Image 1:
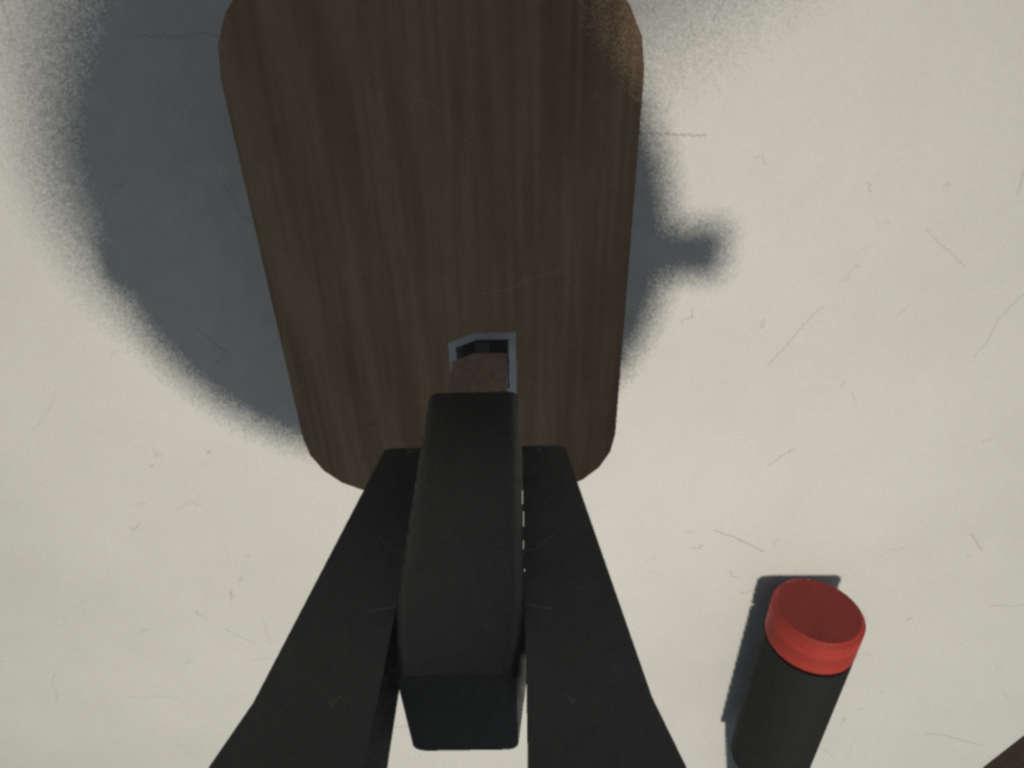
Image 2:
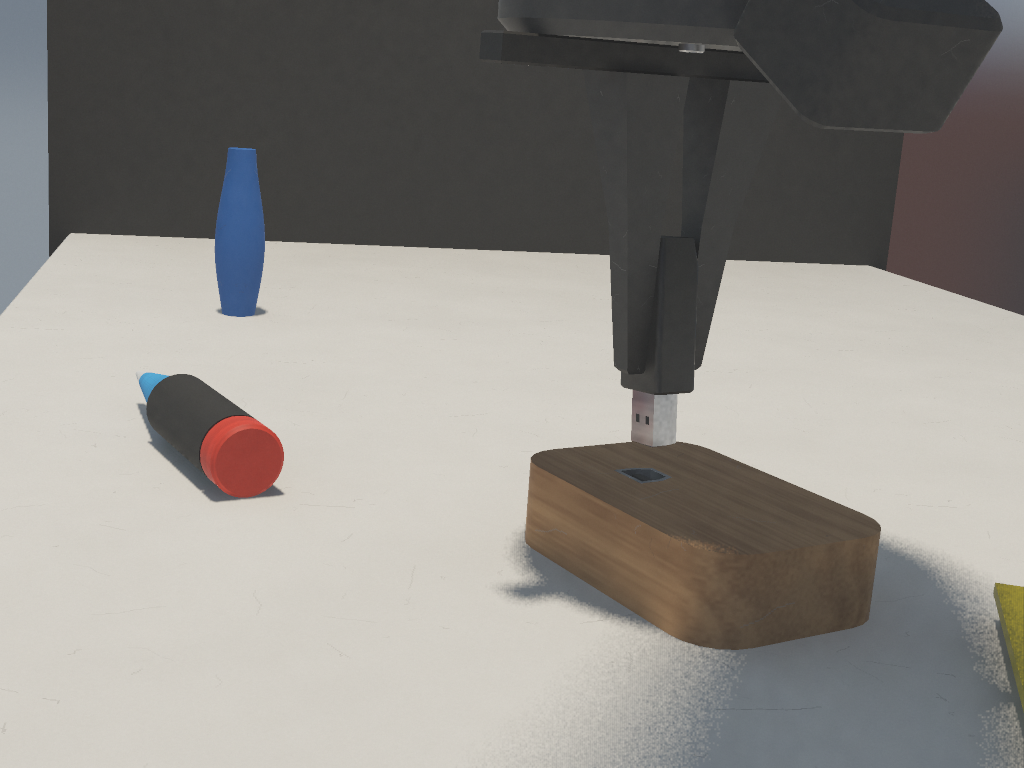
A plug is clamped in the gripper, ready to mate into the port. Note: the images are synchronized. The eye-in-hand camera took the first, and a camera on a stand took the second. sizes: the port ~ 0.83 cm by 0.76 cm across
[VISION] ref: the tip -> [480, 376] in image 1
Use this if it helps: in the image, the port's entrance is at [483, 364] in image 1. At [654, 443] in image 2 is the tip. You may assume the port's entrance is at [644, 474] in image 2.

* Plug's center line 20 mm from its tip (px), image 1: [474, 484]
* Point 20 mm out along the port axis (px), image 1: [476, 446]
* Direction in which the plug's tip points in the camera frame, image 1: [0.00, -0.60, 0.80]
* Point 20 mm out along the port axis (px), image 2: [652, 388]
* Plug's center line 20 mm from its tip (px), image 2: [657, 353]
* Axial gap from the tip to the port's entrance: 8.1 mm
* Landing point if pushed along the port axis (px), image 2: [651, 478]
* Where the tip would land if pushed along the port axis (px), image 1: [483, 347]
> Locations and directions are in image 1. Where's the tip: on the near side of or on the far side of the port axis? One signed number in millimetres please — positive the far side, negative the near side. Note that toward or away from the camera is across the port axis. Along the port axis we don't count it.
-2.8
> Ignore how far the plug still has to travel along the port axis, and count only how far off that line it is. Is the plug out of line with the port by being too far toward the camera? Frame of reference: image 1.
Yes
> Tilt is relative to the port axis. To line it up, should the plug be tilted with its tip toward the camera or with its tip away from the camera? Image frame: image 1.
Tilt it 5° with its tip away from the camera.
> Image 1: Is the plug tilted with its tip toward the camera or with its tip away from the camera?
It's tilted 5° with its tip toward the camera.
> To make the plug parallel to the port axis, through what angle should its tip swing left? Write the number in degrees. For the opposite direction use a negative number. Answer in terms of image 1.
-1
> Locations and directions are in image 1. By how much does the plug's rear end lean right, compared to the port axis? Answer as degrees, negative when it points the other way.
1
